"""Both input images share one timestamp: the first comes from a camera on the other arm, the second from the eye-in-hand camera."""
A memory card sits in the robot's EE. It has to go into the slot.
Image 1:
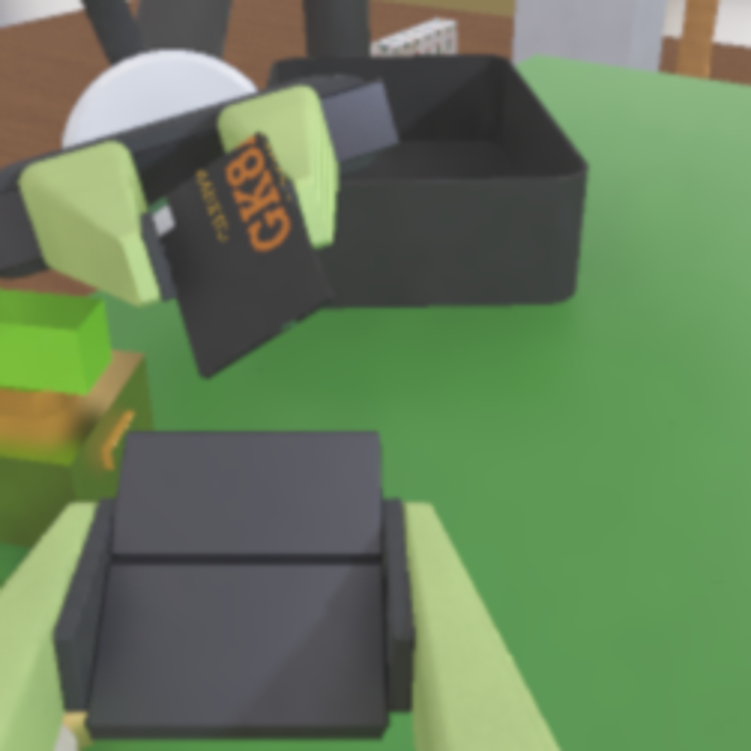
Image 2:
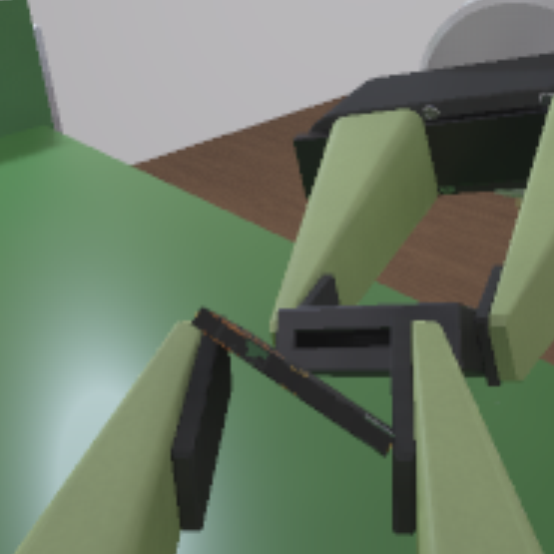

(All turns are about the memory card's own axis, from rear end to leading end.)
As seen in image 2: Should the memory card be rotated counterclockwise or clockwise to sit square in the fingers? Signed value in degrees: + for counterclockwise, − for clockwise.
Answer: +30

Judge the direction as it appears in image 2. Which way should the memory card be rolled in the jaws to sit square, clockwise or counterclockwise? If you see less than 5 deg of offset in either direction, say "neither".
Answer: counterclockwise
